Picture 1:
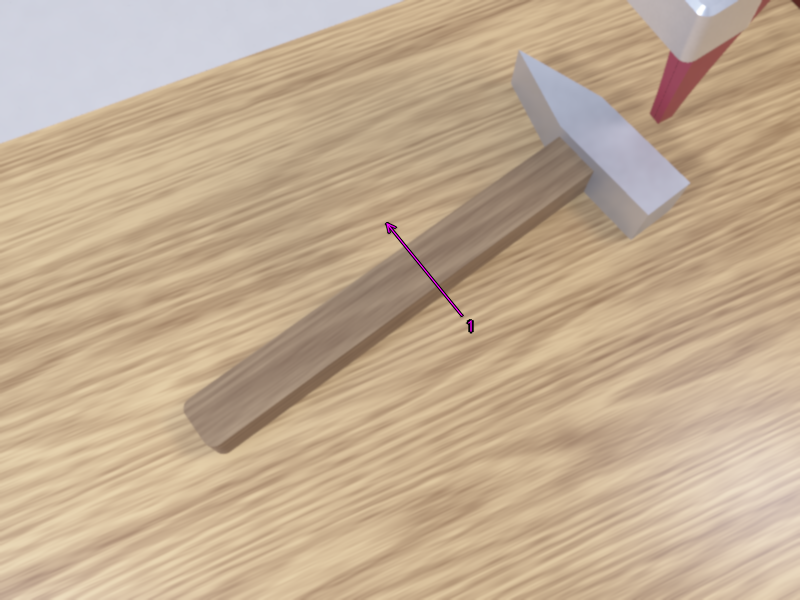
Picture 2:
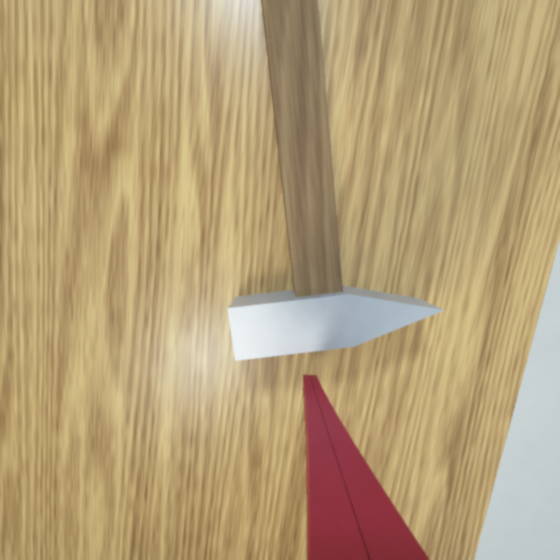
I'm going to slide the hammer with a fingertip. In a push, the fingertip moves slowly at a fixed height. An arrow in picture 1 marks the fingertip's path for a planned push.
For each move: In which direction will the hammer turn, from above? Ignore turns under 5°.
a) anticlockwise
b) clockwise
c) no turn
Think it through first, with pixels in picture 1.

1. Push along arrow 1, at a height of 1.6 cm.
Center of mass: [576, 166]
Path: [461, 315] to [387, 223]
Looking along the push, its line passes 9.6 cm left of the center of mass.
Pushing on the left turns it clockwise.
Answer: b
